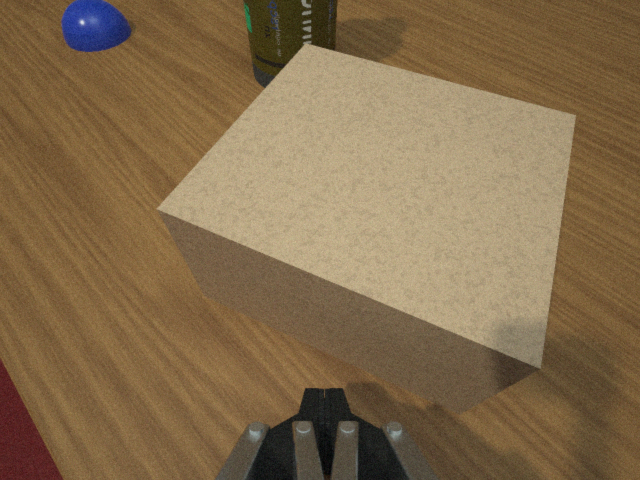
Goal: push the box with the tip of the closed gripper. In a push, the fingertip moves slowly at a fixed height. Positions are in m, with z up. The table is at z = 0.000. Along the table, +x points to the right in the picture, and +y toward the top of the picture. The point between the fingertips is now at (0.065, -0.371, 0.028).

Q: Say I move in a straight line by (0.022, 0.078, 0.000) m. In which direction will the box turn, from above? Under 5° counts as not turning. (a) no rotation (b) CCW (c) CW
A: a

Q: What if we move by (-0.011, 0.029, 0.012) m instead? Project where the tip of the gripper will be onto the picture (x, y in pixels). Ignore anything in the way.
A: (297, 330)
